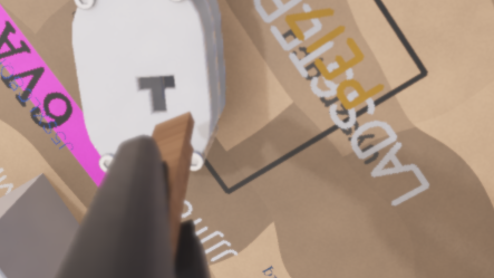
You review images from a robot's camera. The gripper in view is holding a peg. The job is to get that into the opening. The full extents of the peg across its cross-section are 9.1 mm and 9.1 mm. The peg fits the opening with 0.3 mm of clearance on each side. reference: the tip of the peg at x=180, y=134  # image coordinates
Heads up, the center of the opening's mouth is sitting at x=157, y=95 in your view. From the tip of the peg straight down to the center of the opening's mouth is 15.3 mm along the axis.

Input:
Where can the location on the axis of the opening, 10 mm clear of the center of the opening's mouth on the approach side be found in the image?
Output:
x=148, y=106
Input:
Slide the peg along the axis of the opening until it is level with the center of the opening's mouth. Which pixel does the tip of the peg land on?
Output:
x=191, y=115
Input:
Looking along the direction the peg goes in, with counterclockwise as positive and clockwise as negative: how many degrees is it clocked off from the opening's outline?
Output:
17.8°
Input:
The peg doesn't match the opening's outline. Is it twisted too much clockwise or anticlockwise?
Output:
anticlockwise
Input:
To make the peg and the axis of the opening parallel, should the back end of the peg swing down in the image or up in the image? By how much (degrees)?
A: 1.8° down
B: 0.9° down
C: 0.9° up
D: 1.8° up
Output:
A
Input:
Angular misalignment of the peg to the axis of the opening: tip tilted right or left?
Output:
Left
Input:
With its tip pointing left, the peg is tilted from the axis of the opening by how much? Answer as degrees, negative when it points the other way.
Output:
6.7
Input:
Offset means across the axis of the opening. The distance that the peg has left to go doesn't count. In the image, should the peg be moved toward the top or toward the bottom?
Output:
Top
